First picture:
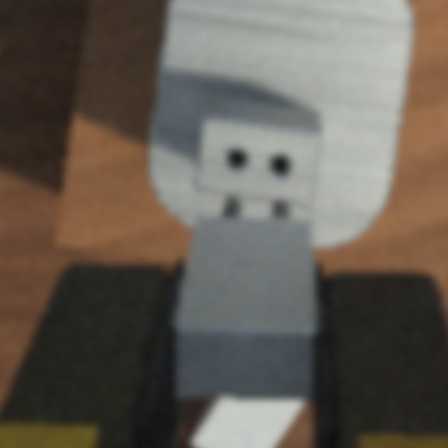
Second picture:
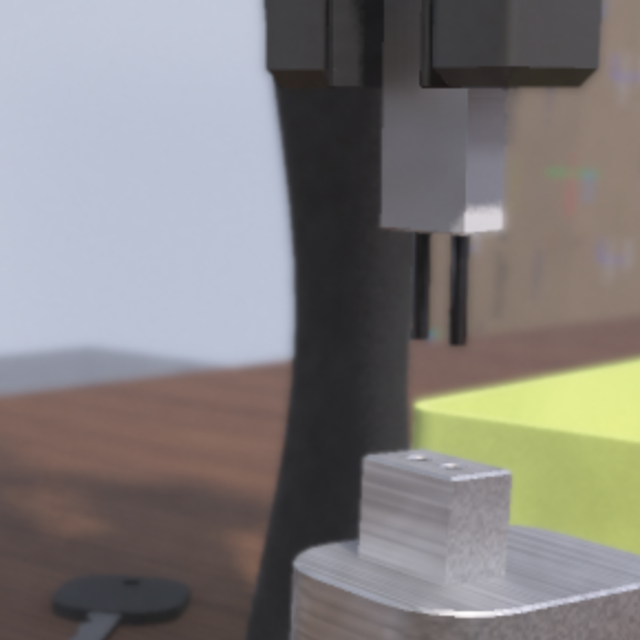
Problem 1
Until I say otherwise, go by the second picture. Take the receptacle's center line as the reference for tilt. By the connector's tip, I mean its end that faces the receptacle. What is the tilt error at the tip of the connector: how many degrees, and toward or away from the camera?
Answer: 2° away from the camera
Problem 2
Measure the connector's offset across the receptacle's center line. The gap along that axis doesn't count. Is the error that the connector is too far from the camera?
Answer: No
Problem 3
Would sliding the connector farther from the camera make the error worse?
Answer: No
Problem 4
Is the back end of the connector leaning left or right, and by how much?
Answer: Left, 2°
